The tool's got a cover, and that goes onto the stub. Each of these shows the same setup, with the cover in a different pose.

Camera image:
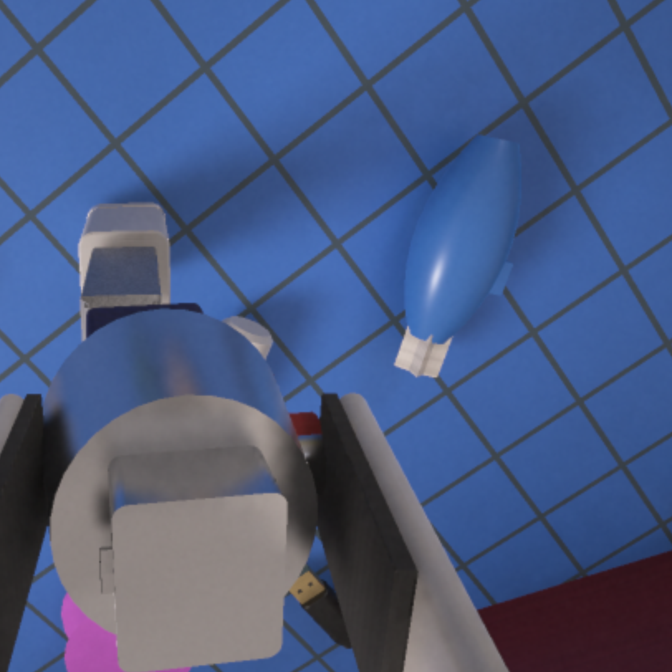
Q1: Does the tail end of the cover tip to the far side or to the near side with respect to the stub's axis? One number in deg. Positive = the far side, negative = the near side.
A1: -2
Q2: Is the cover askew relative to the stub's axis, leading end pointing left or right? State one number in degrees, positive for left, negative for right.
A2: 4
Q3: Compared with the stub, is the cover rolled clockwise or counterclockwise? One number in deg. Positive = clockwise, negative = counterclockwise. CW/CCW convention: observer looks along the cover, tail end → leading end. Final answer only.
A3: 0
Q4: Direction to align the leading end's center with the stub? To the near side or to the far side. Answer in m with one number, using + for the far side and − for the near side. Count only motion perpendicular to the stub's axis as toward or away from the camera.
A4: 0.000
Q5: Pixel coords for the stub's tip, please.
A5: (121, 336)
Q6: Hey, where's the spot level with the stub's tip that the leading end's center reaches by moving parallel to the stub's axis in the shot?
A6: (144, 335)
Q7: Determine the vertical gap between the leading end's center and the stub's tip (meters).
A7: 0.012

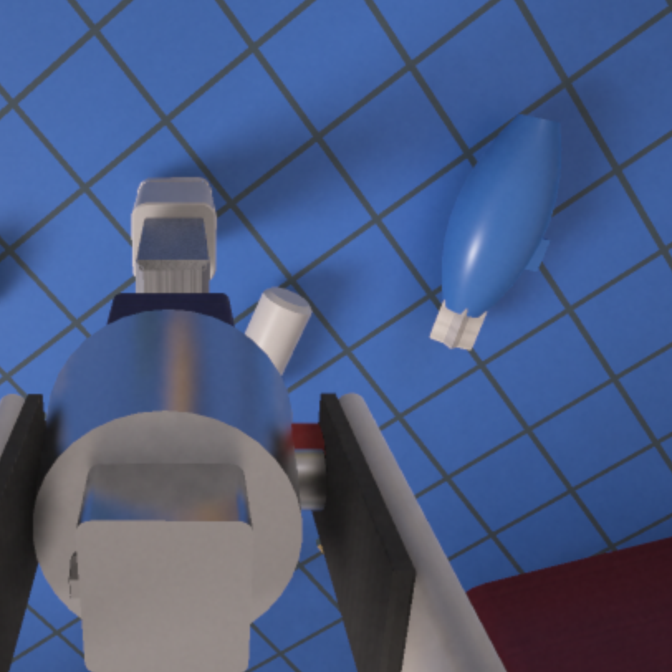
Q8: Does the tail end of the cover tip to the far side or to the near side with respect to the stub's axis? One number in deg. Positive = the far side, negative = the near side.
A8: 0
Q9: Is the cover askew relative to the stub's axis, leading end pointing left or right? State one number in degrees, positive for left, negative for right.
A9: 0
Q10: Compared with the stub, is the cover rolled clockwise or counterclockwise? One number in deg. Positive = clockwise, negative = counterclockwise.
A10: 0
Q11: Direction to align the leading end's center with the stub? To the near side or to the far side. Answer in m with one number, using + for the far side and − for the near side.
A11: 0.000
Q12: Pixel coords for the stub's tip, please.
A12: (172, 297)
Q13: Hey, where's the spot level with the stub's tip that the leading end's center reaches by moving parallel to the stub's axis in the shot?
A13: (172, 297)
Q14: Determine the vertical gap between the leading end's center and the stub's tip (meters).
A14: 0.027
